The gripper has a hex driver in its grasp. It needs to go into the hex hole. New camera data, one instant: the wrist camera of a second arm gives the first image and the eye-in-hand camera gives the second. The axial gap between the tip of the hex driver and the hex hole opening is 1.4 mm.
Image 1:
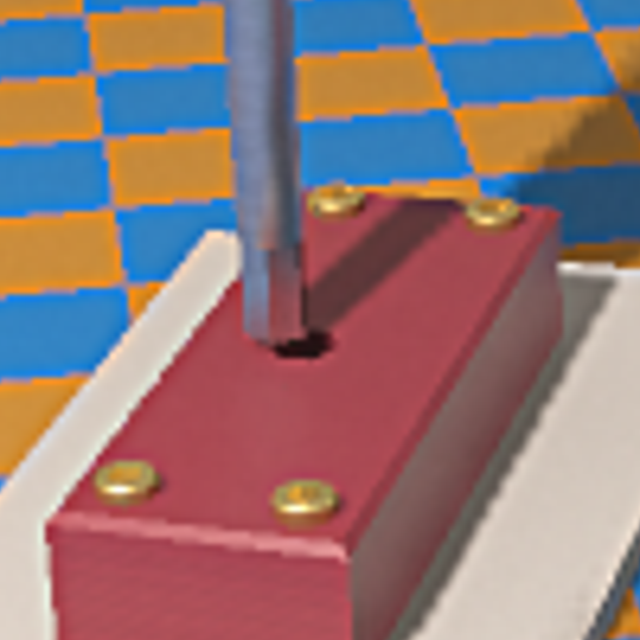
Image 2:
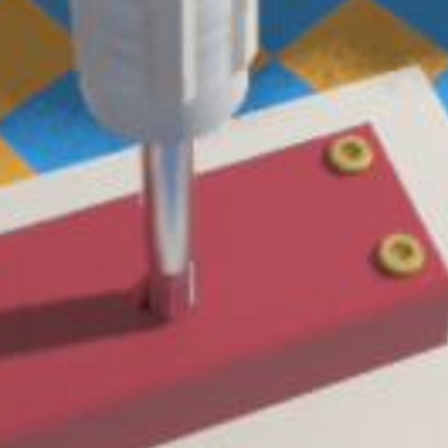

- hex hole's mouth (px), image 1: (303, 344)
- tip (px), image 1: (276, 333)
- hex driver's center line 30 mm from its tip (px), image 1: (258, 29)
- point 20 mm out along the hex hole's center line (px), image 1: (292, 145)
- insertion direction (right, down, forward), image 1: [0.05, 0.89, 0.46]
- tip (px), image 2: (171, 297)
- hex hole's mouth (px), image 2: (158, 290)
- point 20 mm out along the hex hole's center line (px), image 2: (155, 193)
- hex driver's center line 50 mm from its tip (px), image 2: (162, 26)
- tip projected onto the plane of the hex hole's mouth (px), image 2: (171, 303)
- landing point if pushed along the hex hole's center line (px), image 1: (277, 346)
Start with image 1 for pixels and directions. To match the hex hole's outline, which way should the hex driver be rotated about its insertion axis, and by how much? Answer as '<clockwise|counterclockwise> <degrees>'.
counterclockwise 20.3
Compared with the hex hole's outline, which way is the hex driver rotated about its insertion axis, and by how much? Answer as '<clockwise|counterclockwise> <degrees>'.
clockwise 20.3
